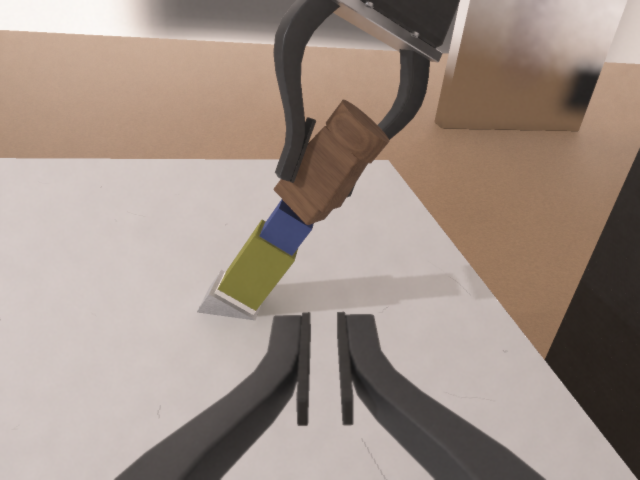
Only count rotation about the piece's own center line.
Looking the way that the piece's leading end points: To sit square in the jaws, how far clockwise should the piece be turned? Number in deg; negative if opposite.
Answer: 31
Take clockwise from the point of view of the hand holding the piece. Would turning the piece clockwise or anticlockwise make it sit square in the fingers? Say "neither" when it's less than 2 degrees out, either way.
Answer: Clockwise
